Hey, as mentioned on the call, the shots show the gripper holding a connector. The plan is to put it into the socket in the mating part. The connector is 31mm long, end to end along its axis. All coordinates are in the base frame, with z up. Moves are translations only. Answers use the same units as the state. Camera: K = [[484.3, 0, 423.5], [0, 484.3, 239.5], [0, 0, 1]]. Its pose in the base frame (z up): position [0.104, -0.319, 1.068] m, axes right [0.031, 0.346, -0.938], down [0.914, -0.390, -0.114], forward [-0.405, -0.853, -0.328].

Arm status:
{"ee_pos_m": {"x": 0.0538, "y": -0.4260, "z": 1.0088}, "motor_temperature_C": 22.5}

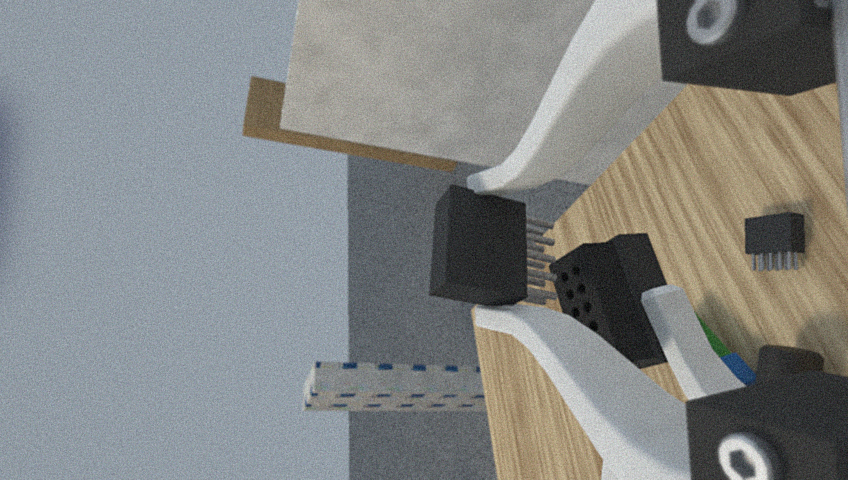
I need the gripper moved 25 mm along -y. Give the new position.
{"x": 0.0538, "y": -0.4510, "z": 1.0088}
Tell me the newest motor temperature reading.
22.5 C
